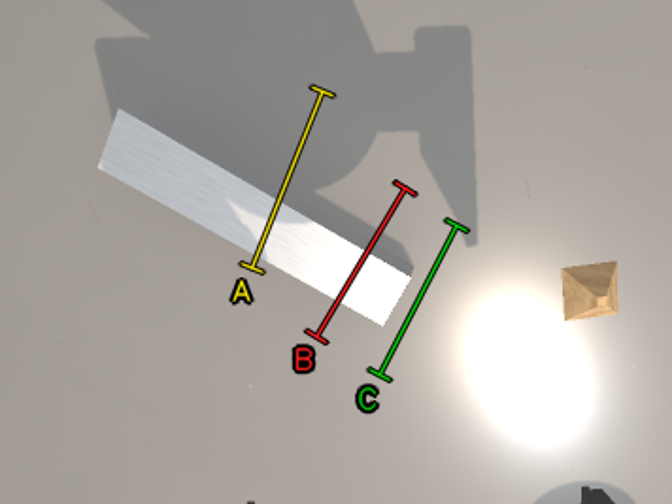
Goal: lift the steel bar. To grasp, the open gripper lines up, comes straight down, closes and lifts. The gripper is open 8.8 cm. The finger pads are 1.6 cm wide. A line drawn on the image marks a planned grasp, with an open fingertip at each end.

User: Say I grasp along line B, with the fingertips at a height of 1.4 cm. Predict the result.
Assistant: It swings in the fingers, since they grip too far from its center of mass.
